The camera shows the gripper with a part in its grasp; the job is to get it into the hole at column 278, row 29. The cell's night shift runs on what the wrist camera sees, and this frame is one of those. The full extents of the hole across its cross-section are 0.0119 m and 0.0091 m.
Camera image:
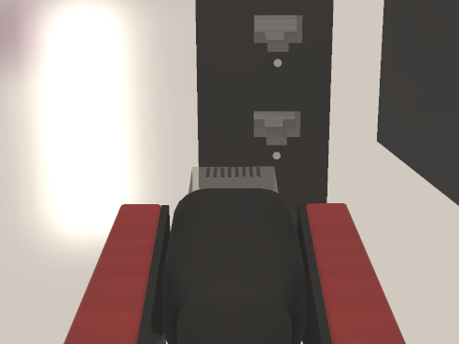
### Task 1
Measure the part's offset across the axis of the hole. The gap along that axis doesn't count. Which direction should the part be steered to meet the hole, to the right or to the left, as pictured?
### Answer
It should be steered to the right.
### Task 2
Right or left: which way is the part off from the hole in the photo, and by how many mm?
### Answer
Left, 11 mm
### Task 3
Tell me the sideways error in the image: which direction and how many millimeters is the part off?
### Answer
Left, 11 mm
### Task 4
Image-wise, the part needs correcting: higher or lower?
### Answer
Higher
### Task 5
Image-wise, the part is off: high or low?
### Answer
Low
